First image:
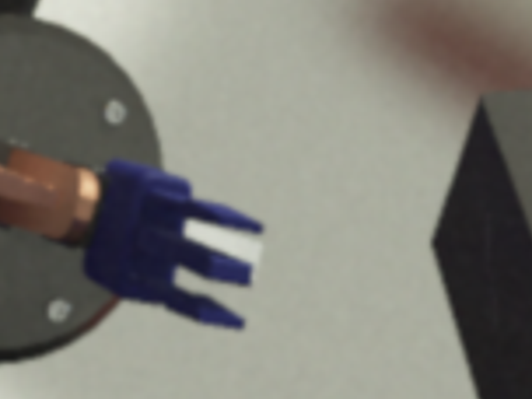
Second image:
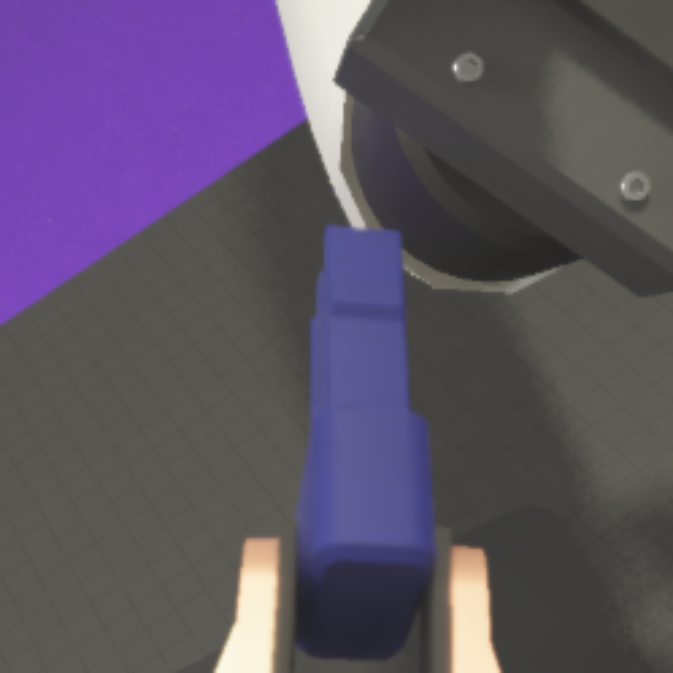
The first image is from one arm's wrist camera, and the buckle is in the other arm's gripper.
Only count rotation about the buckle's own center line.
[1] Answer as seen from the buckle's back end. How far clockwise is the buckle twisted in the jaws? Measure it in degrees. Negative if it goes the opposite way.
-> 5
